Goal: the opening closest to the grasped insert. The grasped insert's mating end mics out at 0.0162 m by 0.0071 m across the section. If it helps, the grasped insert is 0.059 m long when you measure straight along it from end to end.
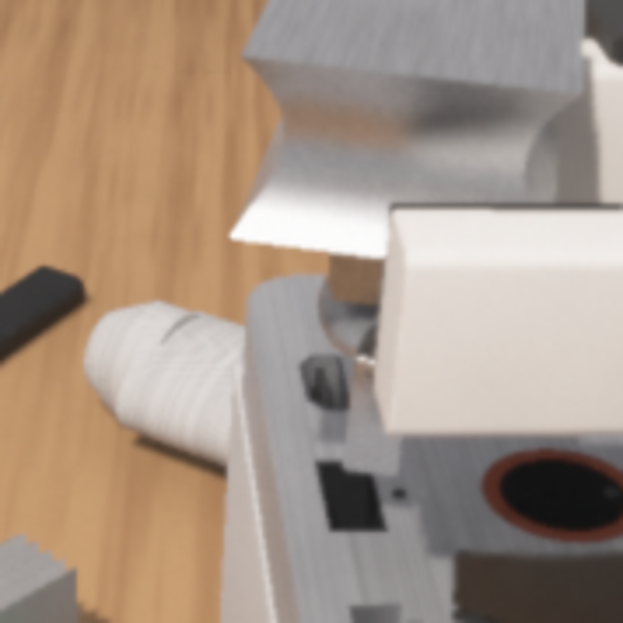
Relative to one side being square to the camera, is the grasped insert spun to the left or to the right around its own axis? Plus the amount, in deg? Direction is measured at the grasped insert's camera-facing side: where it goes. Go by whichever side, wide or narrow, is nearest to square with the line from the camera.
left, 2.8 deg

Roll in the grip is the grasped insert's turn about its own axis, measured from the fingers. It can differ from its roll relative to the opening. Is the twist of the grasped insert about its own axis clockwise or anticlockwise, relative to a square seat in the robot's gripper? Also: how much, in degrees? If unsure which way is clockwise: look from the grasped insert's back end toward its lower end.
clockwise, 14.6 deg

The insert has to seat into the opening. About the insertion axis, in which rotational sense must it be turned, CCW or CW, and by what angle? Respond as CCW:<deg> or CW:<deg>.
CCW:14.6

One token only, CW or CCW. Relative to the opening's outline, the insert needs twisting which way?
CCW
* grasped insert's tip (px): [376, 442]
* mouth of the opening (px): [350, 495]
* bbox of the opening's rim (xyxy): [314, 460, 388, 532]
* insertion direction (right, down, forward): [-0.04, 0.83, 0.56]
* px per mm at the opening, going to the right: 7.3

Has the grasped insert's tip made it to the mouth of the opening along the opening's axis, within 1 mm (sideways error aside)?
no
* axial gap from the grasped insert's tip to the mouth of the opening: 9.0 mm
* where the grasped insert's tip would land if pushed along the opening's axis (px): [370, 496]
